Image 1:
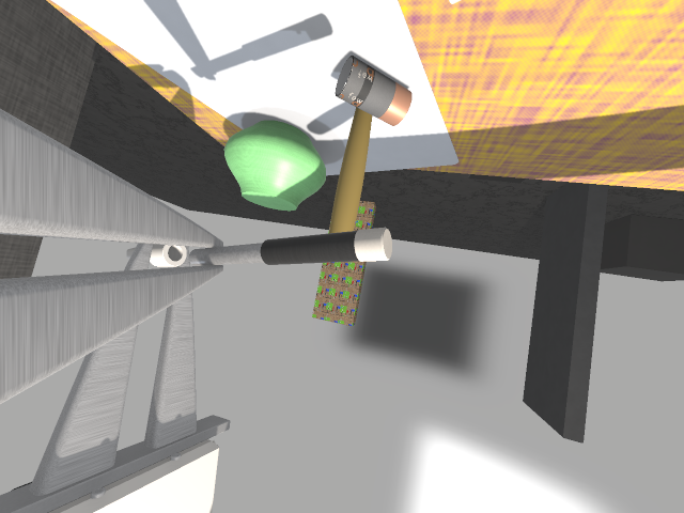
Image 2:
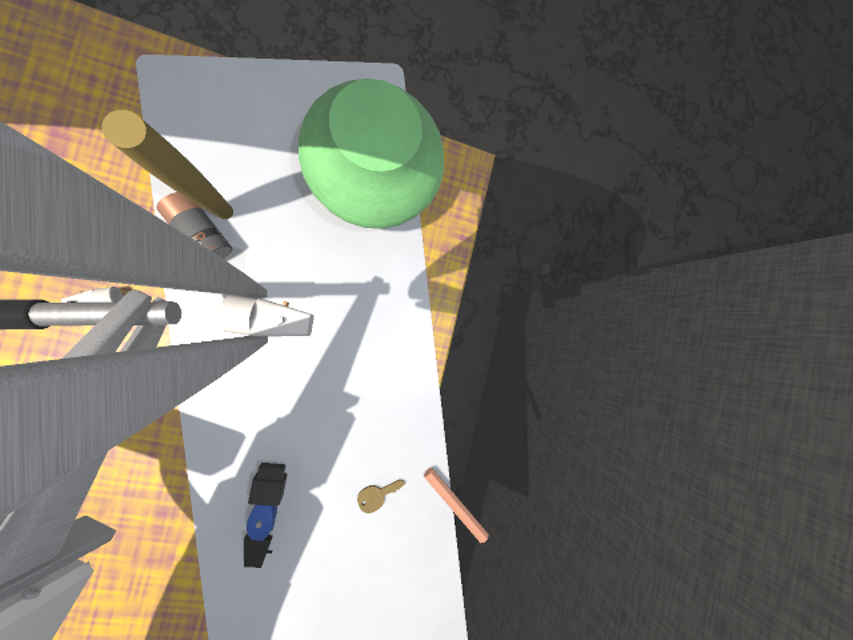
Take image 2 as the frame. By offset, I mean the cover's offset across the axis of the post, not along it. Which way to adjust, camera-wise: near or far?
Near.
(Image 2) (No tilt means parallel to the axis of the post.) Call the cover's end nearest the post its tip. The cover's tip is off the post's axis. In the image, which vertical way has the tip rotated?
Up
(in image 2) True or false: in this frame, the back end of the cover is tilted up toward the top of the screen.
False
